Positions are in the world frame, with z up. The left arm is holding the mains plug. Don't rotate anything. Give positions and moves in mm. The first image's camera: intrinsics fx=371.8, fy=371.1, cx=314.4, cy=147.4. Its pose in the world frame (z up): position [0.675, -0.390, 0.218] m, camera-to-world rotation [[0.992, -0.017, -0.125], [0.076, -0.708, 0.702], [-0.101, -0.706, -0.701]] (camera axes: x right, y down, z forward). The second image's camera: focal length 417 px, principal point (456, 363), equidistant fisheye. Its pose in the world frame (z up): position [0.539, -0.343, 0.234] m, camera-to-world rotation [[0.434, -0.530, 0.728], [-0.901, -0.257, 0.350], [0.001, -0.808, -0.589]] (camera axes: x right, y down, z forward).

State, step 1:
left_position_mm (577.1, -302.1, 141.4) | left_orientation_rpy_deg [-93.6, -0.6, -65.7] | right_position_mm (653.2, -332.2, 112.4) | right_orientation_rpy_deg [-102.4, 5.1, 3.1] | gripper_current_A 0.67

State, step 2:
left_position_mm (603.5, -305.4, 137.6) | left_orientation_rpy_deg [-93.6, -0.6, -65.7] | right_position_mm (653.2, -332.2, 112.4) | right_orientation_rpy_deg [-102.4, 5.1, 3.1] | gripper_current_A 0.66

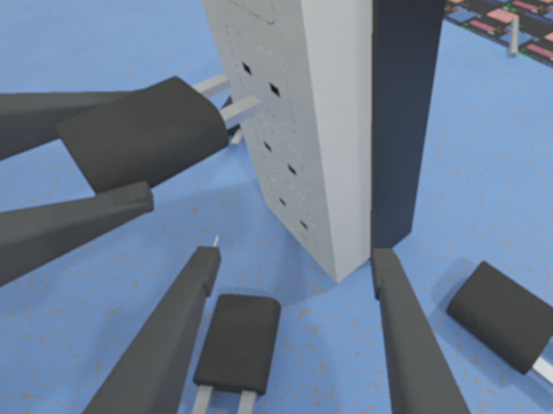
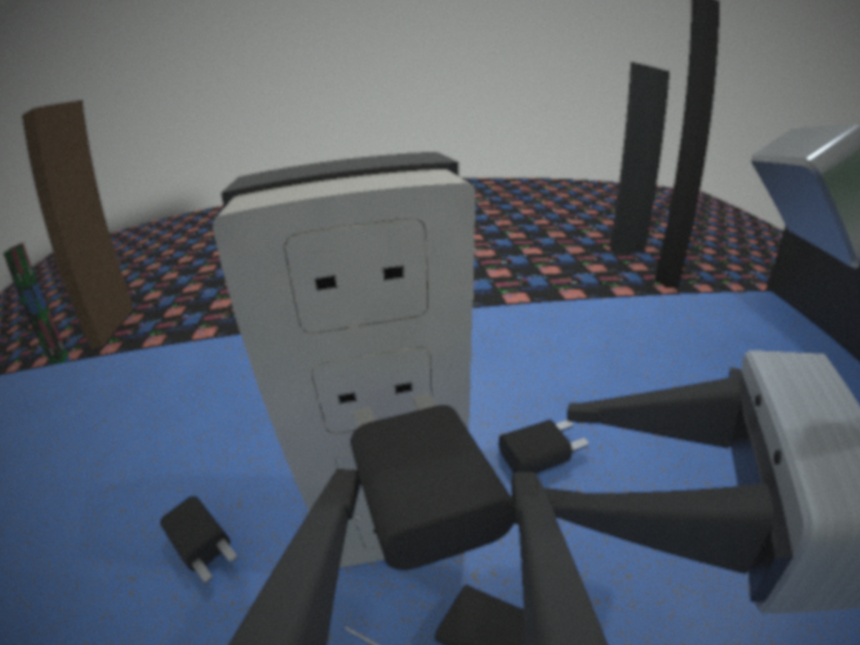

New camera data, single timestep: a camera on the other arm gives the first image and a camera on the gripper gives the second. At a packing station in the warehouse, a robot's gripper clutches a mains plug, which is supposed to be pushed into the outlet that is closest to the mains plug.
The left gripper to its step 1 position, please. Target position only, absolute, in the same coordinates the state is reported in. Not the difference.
(577.1, -302.1, 141.4)
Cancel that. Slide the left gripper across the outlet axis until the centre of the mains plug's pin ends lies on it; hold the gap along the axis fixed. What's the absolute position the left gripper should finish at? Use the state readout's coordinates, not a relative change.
(600.2, -301.8, 135.3)
